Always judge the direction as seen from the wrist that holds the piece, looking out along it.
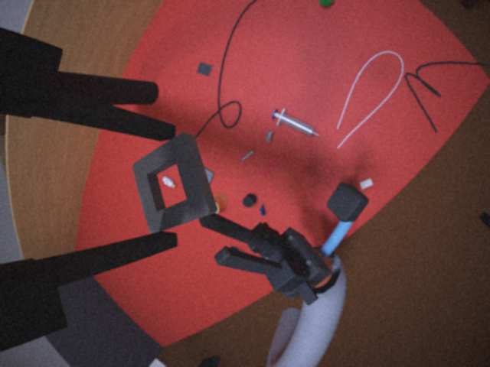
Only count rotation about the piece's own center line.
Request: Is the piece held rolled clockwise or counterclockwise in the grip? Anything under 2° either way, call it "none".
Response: Counterclockwise
